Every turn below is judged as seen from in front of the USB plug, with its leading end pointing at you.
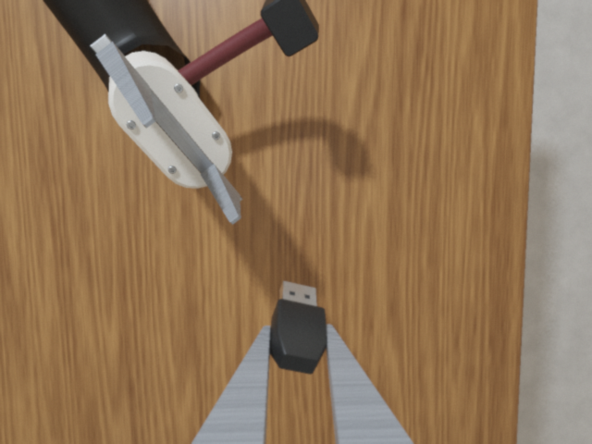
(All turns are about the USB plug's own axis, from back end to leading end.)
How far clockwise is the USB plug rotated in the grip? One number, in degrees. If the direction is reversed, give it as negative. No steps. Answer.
-17.0
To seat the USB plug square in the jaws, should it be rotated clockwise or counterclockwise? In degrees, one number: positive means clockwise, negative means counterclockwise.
17.0
